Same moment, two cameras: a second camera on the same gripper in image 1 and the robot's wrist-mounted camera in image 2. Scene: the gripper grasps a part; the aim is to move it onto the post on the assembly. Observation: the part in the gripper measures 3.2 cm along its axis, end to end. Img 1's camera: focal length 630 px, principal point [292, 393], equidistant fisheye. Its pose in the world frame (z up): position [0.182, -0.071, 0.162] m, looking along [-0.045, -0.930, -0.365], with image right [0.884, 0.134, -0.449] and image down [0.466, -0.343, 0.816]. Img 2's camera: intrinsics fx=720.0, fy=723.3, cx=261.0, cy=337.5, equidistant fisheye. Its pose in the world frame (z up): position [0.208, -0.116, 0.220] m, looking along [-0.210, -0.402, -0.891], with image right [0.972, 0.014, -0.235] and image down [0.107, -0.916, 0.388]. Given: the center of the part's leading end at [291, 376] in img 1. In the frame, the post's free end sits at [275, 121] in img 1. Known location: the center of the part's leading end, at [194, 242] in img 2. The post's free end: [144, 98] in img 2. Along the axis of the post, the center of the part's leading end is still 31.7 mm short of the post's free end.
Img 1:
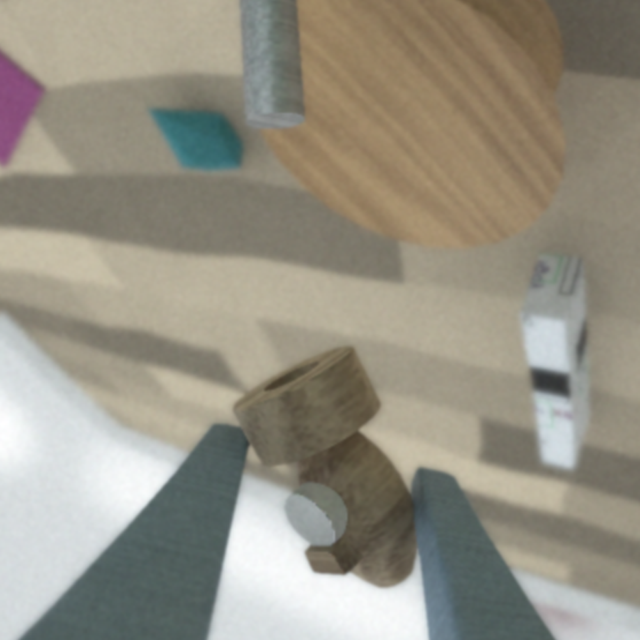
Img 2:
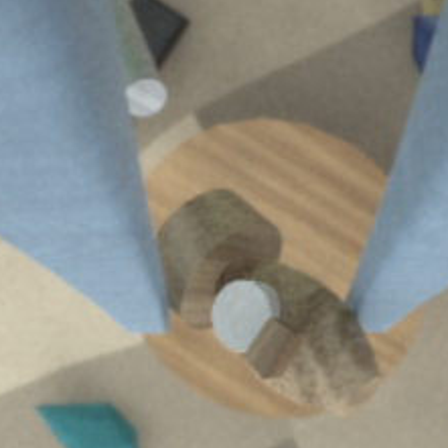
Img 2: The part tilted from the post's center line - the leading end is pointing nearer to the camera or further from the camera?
Nearer
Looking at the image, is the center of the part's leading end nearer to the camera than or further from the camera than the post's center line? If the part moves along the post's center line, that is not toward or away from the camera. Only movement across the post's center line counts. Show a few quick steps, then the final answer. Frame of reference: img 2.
Img 2: leading end at [194, 242], post at [144, 98]
Img 1: leading end at [291, 376], post at [275, 121]
Let g be the gap along the axis, d the offset away from img 2's camera, and s the offset to the right in img 2
s ≈ -0.5 mm
In img 2 it looks 20.5 mm out along the axis: 0.57 g + 0.82 d = 20.5
In img 1 it looks 31.3 mm out along the axis: 0.96 g + 0.27 d - 0.06 s = 31.3
Solving: g = 31.7 mm, d = 2.9 mm
Final answer: Further
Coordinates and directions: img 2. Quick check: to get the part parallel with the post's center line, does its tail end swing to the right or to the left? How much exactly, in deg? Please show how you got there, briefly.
Leading end at [194, 242]
30 mm back along its center line: [354, 388]
If it were straight, that would be at [265, 428]
The difference has a component of 99.9 px to the right
At about 8.72 px/mm, that's 99.9 / 8.72 = 11.5 mm
Its tail end leans asin(11.5 / 30) = 23° that way, so its leading end points to the left
Final answer: 23° left
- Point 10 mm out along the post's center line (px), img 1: [280, 200]
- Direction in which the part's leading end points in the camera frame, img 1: [-0.45, -0.88, -0.17]
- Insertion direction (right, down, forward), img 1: [-0.06, -0.99, -0.15]
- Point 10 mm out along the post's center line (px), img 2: [157, 132]
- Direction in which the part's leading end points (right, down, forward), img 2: [-0.66, -0.63, 0.41]
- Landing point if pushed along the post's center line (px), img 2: [146, 112]
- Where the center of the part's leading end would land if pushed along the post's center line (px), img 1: [276, 127]
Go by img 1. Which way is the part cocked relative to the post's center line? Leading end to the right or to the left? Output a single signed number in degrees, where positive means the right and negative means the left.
-23
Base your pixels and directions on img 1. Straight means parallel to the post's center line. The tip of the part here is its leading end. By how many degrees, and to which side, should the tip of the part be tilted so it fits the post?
23° to the right
